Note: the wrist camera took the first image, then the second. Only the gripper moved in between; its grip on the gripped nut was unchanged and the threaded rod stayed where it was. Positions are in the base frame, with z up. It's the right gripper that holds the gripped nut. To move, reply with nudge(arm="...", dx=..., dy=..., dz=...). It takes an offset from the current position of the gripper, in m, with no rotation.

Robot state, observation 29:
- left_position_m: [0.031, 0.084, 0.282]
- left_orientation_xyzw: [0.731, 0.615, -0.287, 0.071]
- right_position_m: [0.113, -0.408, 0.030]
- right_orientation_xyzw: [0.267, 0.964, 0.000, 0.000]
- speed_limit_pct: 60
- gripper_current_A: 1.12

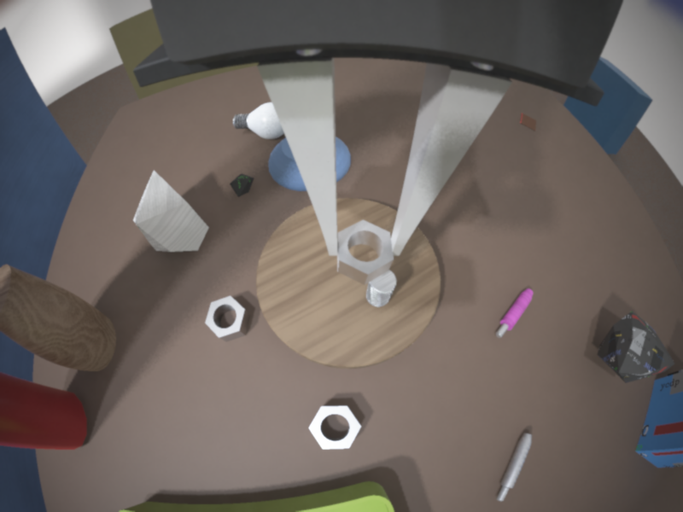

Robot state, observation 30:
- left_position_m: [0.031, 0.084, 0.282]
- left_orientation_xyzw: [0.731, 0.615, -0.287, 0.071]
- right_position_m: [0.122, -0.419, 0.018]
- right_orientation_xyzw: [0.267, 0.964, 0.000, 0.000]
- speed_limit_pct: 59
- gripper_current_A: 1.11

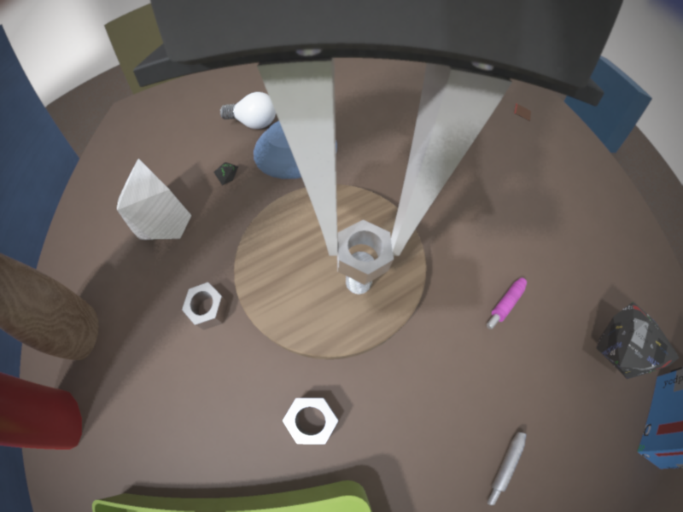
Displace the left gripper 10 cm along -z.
nudge(arm="left", dx=0.000, dy=0.000, dz=-0.100)
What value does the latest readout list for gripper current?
1.11 A
